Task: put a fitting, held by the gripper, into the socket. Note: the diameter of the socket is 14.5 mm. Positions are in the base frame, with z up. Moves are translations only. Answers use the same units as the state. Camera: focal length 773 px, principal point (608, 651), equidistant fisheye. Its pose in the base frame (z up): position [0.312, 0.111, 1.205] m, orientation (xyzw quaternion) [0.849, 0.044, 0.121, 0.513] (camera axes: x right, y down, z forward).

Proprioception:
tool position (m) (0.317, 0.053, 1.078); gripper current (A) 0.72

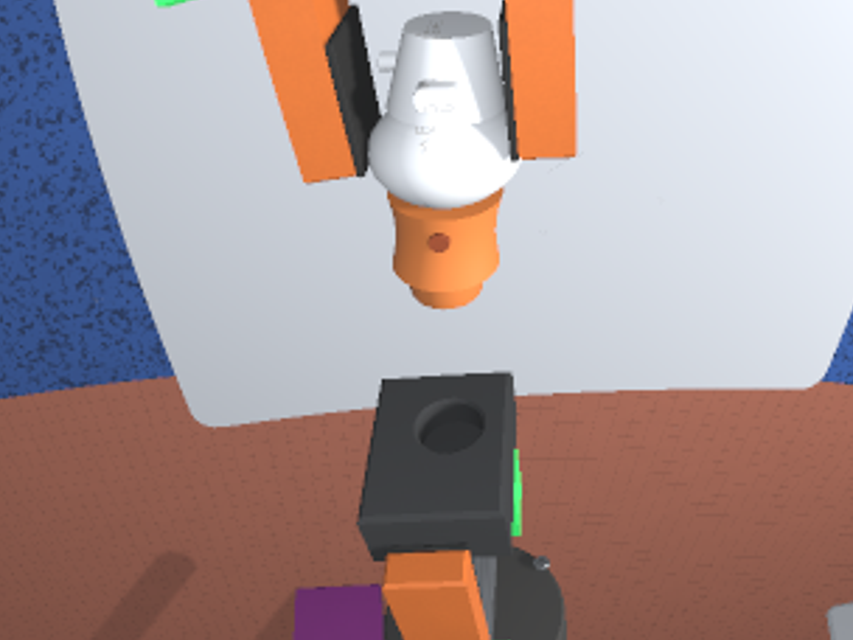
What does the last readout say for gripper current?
0.72 A
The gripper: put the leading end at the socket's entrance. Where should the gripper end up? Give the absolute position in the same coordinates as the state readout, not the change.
(0.319, 0.022, 1.087)
